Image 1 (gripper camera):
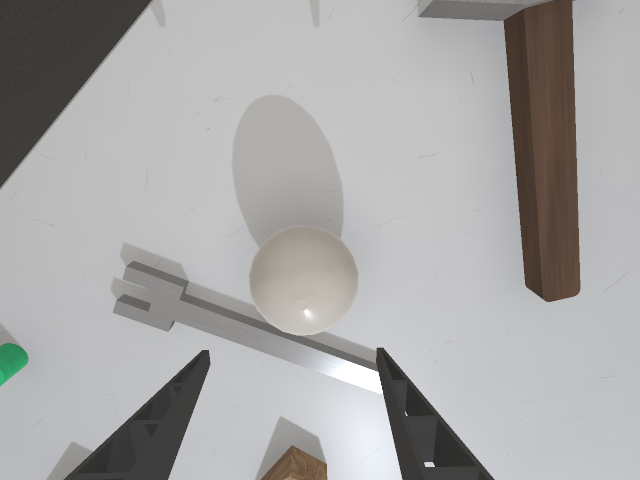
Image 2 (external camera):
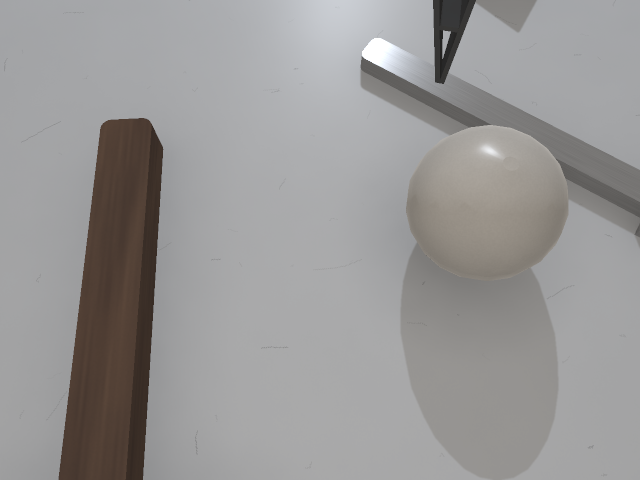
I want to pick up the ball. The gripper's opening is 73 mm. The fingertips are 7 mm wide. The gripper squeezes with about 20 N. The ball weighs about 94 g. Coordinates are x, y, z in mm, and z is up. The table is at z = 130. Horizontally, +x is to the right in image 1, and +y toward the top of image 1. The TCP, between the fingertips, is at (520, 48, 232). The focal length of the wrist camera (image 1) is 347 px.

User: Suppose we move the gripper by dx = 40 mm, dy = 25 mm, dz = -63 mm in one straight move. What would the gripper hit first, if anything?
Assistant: The ball
